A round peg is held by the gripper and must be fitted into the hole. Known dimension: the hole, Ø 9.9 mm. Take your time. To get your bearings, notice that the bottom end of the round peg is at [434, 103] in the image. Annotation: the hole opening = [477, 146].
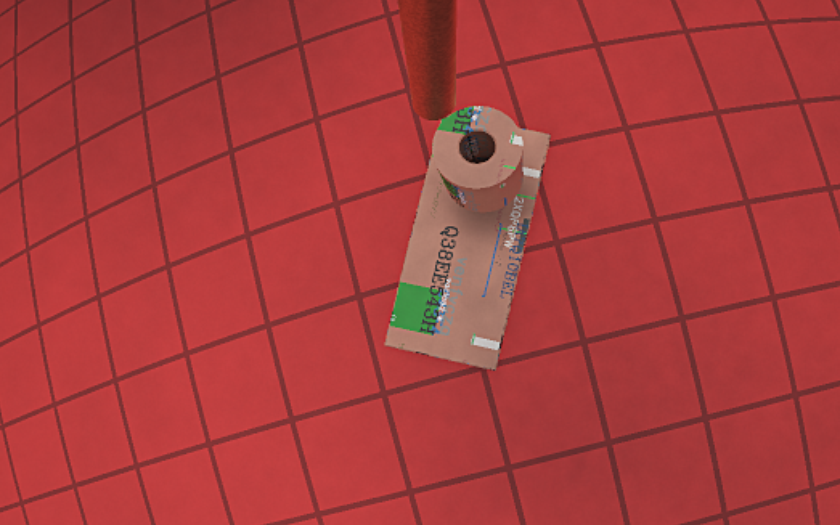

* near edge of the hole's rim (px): [481, 162]
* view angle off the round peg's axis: 26.9 degrees
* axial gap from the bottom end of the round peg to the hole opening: 61.0 mm
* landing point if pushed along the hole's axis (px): [465, 192]
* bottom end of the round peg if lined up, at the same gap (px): [452, 39]

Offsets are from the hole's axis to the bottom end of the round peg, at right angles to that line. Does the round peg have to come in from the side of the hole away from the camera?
No

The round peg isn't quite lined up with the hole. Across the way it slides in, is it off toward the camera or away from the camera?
toward

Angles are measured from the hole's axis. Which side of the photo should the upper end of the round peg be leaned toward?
The left.

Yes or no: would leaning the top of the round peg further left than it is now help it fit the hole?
yes

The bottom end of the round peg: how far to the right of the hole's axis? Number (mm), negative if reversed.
-6.4

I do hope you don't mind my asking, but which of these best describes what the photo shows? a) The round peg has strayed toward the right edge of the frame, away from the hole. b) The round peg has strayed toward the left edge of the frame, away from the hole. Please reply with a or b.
b
